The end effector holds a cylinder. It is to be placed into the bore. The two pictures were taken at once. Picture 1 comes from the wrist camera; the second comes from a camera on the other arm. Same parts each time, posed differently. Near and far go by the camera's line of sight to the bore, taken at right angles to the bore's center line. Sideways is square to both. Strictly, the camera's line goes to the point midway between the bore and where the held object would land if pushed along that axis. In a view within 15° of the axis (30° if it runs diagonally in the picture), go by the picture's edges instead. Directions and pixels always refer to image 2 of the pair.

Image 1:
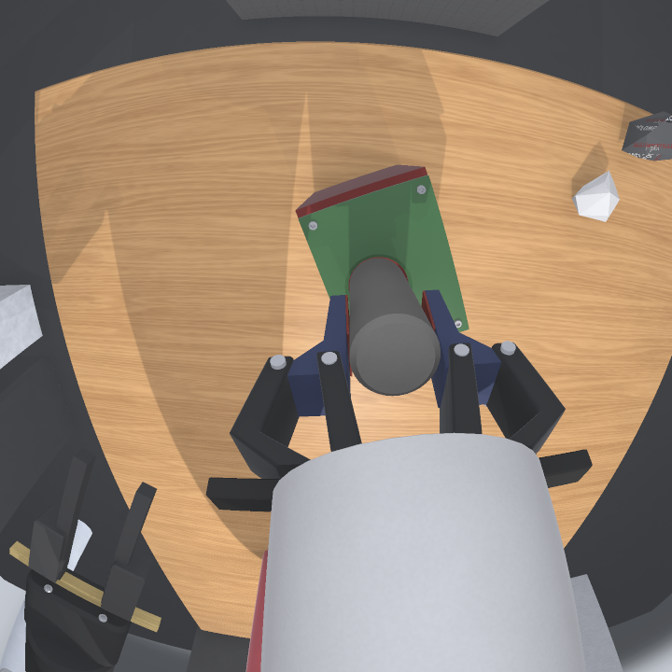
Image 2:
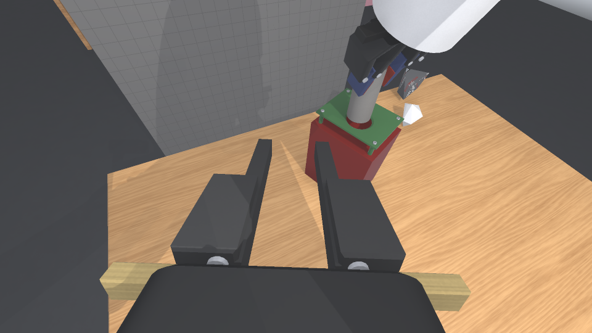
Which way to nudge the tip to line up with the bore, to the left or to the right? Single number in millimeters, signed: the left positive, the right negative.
-2.4

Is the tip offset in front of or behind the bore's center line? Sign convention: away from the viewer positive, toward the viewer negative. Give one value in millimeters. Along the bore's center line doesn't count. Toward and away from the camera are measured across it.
0.7
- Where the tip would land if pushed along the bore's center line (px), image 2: (357, 118)

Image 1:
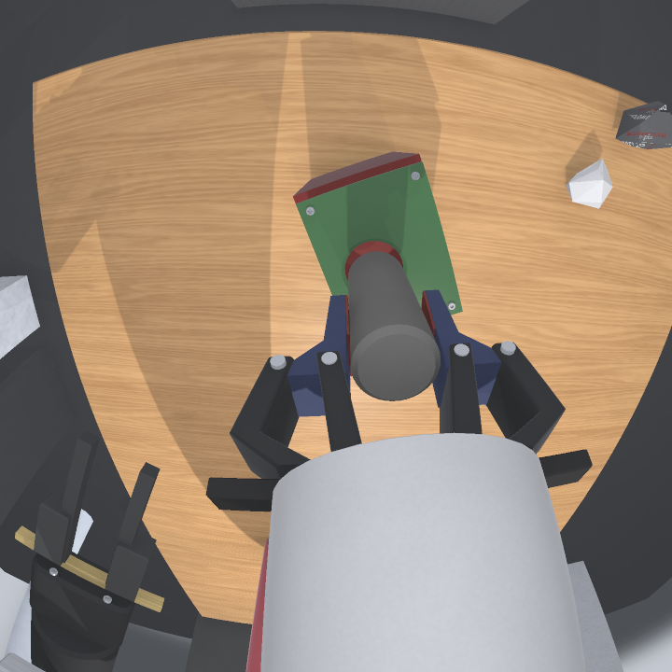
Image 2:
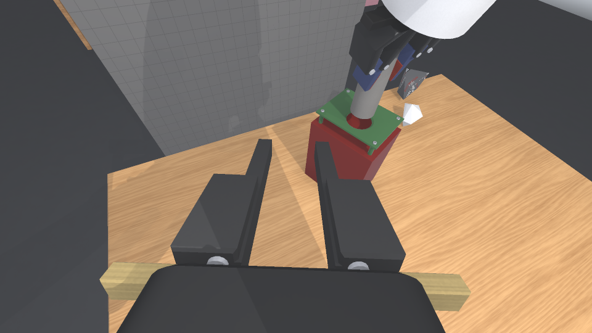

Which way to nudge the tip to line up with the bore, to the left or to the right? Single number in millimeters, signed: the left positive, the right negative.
-0.1

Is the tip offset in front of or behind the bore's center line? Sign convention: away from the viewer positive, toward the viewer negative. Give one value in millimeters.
0.0
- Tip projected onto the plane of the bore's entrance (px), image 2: (359, 119)

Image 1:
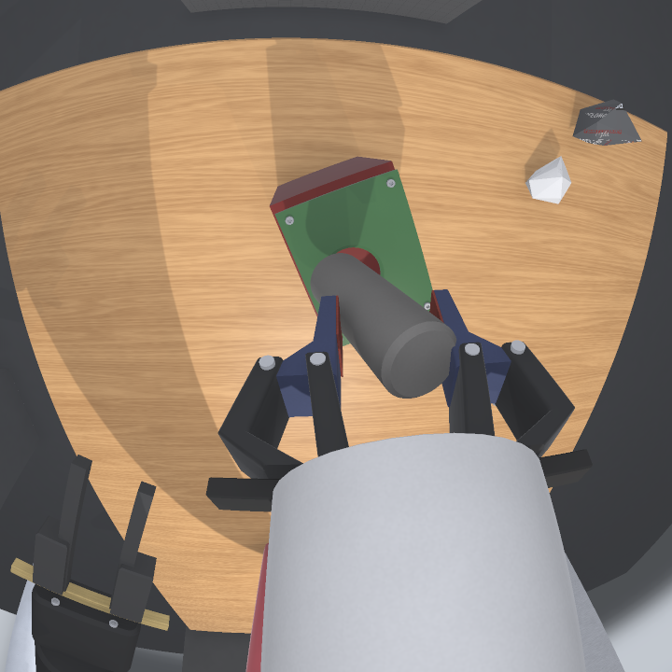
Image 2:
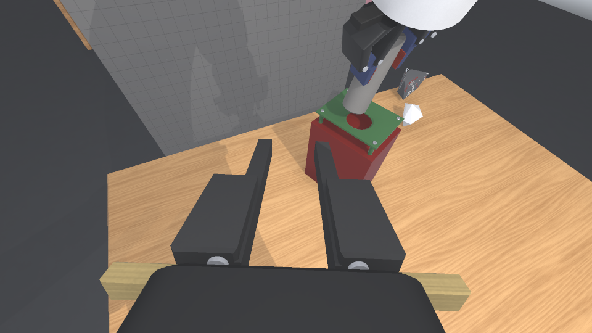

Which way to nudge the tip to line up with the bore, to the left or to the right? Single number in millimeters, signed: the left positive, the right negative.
-10.2

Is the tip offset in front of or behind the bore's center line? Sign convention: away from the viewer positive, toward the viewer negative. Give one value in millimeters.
-4.8
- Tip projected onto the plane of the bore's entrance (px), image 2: (349, 119)

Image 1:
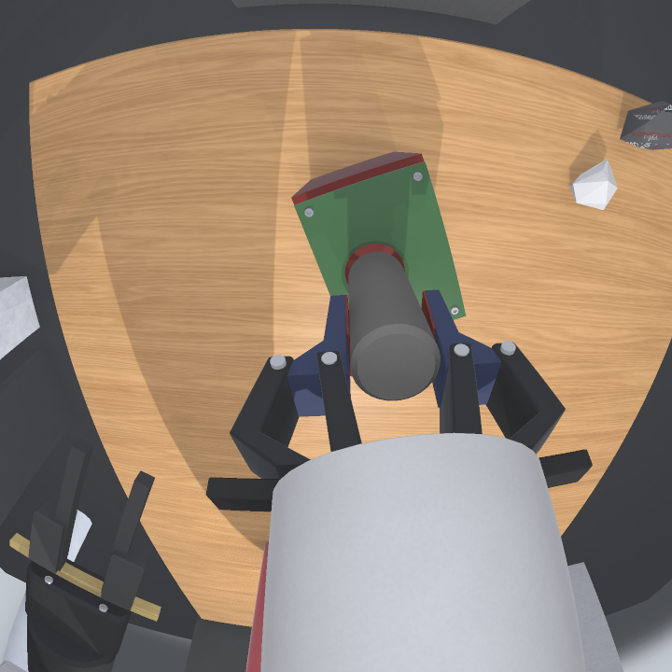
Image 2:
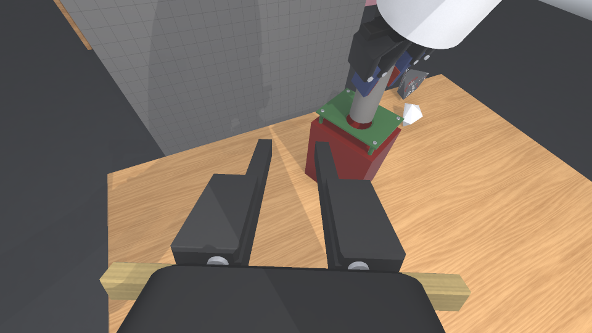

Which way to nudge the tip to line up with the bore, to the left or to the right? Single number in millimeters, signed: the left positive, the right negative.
0.4

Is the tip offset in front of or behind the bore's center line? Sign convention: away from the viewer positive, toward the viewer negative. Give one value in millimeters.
0.0
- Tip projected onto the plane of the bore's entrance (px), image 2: (359, 119)

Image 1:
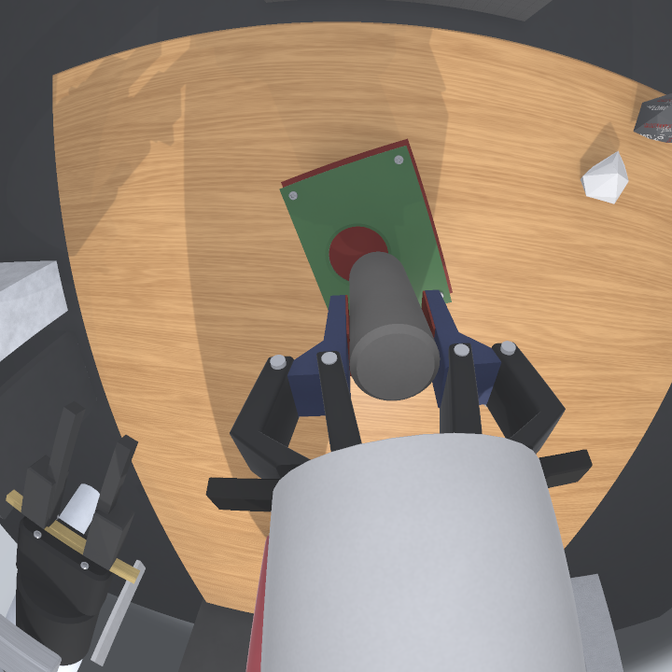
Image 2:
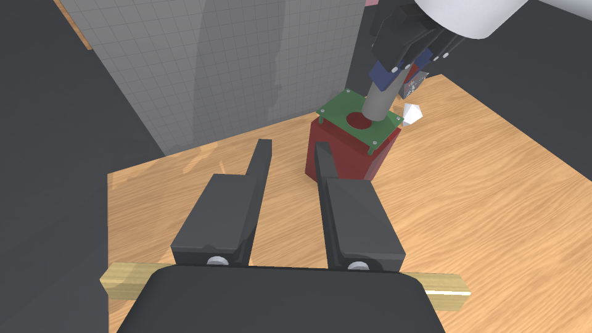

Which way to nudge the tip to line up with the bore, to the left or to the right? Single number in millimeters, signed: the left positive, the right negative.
12.0
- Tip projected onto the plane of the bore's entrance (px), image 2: (370, 120)
